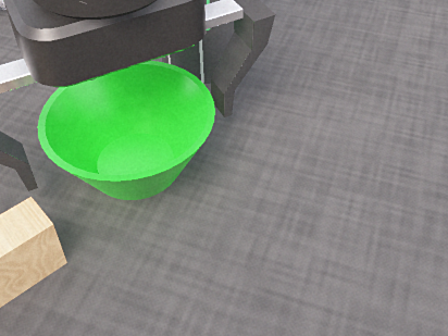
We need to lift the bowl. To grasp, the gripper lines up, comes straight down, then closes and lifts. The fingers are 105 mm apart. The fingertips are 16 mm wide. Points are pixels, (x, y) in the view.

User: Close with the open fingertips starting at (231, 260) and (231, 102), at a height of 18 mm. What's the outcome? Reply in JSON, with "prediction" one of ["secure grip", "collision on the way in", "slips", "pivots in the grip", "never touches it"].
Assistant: {"prediction": "never touches it"}
